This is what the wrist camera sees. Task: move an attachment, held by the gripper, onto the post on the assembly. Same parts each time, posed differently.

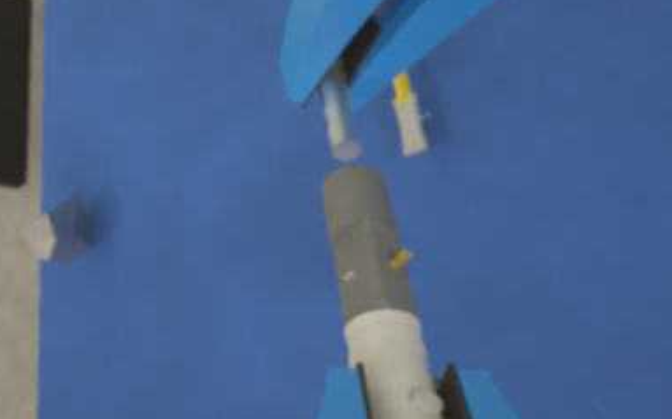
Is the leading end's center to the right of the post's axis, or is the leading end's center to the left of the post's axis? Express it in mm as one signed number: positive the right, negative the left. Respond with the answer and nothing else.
0
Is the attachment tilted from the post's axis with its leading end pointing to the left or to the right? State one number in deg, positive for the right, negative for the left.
0.0
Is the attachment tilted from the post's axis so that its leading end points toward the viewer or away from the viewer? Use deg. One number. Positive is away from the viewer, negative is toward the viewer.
0.0
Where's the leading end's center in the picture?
(353, 185)
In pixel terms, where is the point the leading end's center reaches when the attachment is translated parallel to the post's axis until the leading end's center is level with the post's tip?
(346, 150)

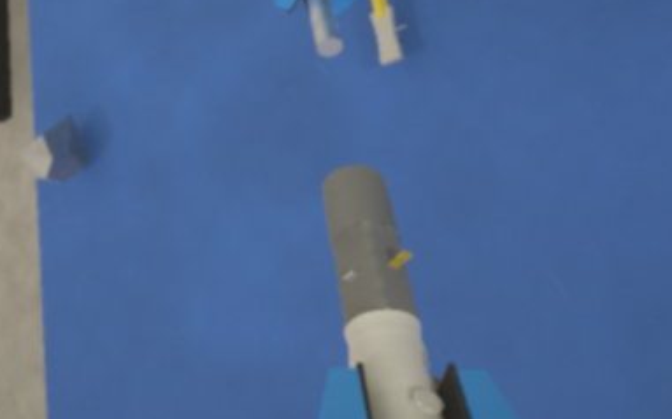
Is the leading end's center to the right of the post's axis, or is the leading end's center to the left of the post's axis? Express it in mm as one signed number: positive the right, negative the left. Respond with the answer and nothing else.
-1
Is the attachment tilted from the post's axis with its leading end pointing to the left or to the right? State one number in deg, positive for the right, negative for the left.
0.7
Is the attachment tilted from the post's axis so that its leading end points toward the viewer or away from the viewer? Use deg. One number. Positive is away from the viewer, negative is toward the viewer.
6.4
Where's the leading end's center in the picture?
(353, 185)
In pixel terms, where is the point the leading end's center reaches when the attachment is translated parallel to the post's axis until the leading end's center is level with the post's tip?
(326, 60)
